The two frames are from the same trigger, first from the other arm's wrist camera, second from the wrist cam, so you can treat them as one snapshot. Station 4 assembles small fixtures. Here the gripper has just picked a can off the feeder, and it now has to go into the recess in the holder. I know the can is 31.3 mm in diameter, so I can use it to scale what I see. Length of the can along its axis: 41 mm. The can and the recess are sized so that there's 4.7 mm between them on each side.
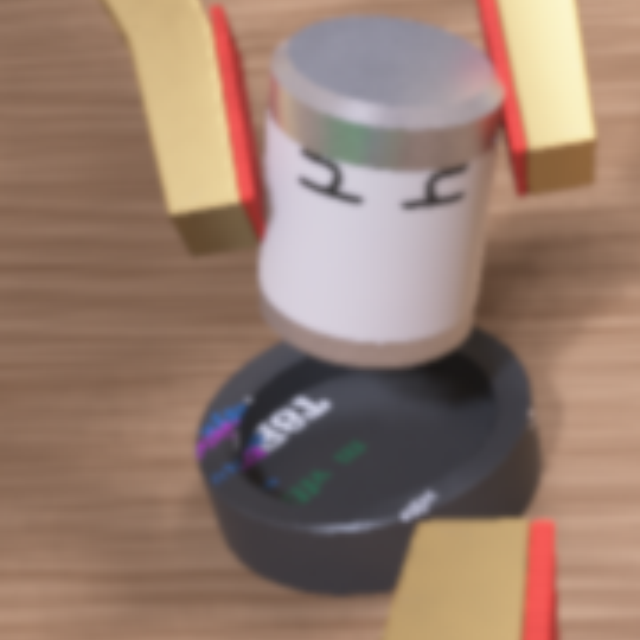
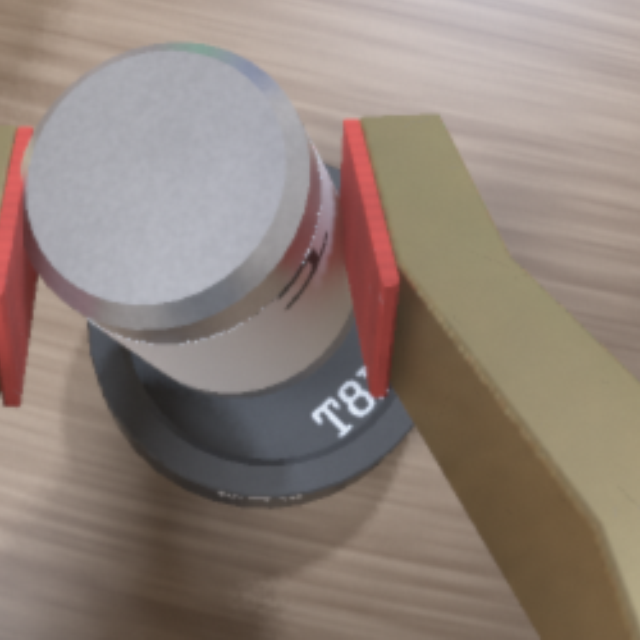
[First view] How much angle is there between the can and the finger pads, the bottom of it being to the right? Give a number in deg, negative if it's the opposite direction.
-15

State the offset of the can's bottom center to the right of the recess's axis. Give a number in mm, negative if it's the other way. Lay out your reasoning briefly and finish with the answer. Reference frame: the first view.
Bottom at [366, 315], recess at [363, 411]
Gap along the axis ≈ 17.6 mm
Pushed straight in, it lands at [387, 407]
Its miss has a component of 24.2 px to the right
Scale that way ≈ 6.56 px/mm
Offset = 24.2 / 6.56 = 3.7 mm
Answer: 3.7

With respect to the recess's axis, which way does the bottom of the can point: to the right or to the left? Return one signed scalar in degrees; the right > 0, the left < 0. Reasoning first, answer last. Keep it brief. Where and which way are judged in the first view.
Bottom at [366, 315]
30 mm back along its center line: [383, 134]
If it were straight, that would be at [325, 138]
The difference has a component of 57.9 px to the right
At about 7.36 px/mm, that's 57.9 / 7.36 = 7.9 mm
Its tail end leans asin(7.9 / 30) = 15° that way, so its bottom points to the left
Answer: -15
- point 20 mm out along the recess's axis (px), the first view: [338, 306]
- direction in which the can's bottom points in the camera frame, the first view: [-0.17, 0.80, 0.57]
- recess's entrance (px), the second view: [268, 318]
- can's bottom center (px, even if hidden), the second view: [247, 283]
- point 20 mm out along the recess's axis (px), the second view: [276, 277]
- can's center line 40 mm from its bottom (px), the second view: [155, 177]
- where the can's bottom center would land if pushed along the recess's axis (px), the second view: [242, 319]

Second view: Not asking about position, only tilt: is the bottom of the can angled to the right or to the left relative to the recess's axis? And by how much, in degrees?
right, 15°

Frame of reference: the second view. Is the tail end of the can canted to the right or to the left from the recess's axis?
left
